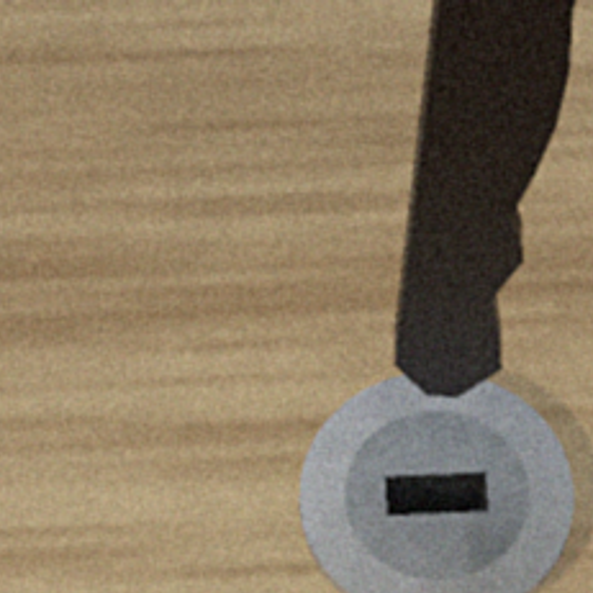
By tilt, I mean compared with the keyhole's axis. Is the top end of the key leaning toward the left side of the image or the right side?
Right side
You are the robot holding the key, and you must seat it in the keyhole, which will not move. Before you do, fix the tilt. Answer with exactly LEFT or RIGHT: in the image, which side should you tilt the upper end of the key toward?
LEFT
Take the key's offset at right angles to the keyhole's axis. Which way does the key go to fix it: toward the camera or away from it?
Toward the camera, 2.4 mm.
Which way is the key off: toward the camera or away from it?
Away from the camera, 2.4 mm.
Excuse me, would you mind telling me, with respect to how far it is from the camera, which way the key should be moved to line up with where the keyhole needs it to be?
Nearer the camera
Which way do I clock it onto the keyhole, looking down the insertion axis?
Counterclockwise
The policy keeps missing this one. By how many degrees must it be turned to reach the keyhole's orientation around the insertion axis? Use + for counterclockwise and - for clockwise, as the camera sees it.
2.8°
